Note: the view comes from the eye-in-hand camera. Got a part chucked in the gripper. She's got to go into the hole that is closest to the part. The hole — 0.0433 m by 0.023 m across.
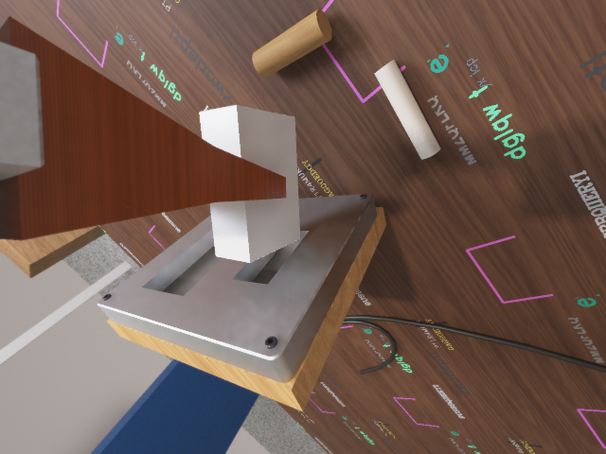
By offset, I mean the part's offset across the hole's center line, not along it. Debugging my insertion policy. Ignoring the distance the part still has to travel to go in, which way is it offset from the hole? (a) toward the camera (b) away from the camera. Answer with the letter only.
a

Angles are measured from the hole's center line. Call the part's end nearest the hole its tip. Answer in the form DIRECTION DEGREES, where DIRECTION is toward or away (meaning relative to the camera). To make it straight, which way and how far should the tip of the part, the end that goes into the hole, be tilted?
away 11.0

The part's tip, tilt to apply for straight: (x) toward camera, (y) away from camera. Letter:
y

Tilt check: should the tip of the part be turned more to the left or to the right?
right

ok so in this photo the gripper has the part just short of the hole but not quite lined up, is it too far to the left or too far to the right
too far to the left

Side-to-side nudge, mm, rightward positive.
4 mm
